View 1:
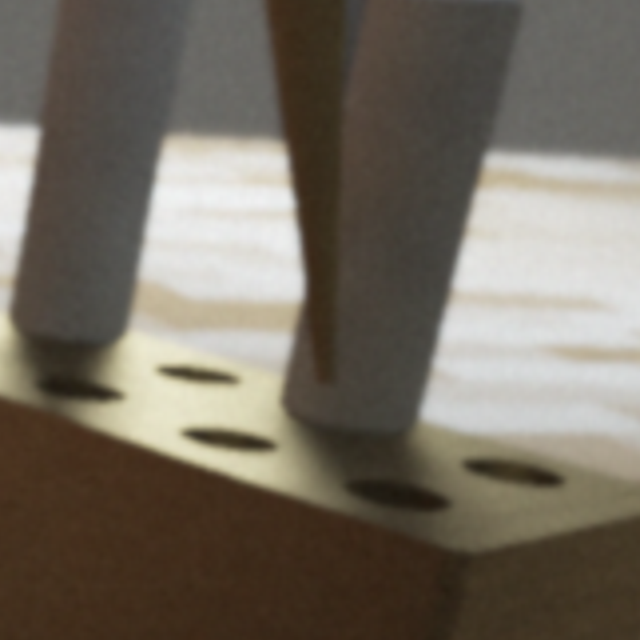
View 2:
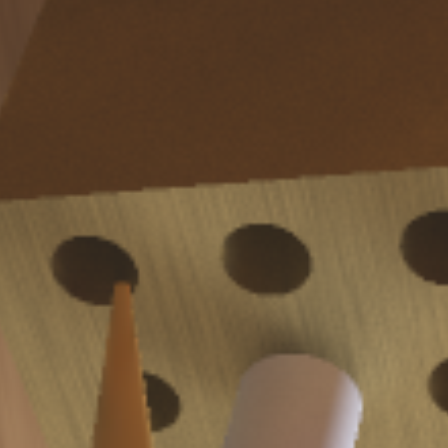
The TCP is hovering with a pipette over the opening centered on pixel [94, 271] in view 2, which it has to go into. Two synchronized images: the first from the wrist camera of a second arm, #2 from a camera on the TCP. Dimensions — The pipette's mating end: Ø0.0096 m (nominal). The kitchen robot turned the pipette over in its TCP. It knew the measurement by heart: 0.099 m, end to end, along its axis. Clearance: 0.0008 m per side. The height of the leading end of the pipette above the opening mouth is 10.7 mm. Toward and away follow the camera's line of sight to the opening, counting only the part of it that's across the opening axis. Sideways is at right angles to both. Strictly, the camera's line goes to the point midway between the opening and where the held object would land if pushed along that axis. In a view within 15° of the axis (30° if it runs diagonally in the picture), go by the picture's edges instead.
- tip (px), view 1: (325, 382)
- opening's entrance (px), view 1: (397, 495)
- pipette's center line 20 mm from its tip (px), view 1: (315, 186)
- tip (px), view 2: (122, 289)
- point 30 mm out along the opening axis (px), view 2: (35, 442)
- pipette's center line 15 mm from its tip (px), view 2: (122, 362)
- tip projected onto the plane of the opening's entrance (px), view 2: (141, 230)
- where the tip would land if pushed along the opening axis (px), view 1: (303, 480)
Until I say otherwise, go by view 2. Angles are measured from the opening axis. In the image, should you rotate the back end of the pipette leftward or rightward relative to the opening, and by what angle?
Leftward, 10°
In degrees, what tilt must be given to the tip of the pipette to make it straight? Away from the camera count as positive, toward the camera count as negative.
-13°
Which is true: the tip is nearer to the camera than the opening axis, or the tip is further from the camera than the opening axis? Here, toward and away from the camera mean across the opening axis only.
nearer
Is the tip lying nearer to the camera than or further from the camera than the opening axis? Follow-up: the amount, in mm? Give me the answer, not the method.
8.9 mm nearer
